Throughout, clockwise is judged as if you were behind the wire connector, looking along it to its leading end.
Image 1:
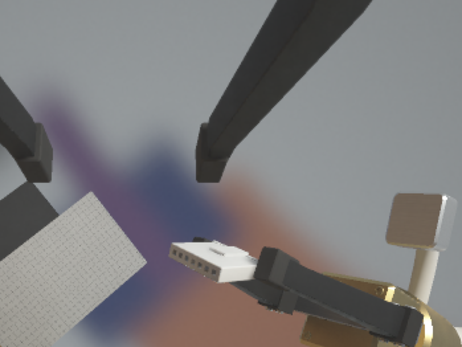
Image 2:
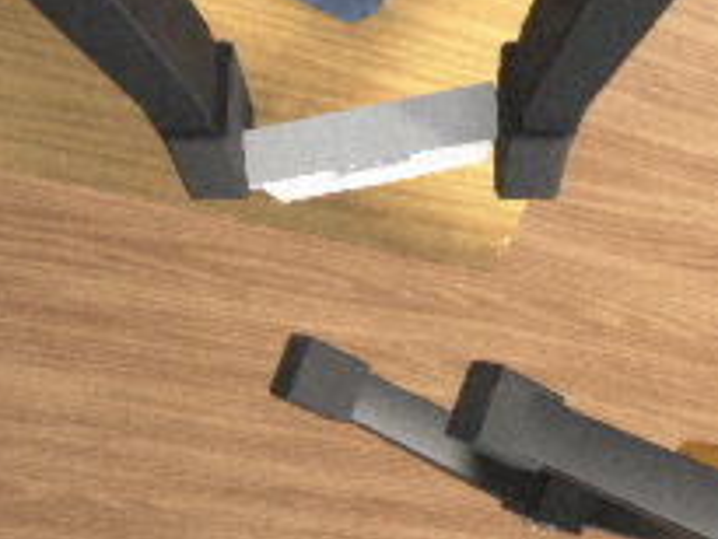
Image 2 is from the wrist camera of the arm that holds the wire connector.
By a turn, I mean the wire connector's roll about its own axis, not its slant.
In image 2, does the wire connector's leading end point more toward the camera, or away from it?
away

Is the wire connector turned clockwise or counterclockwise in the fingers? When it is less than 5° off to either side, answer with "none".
counterclockwise
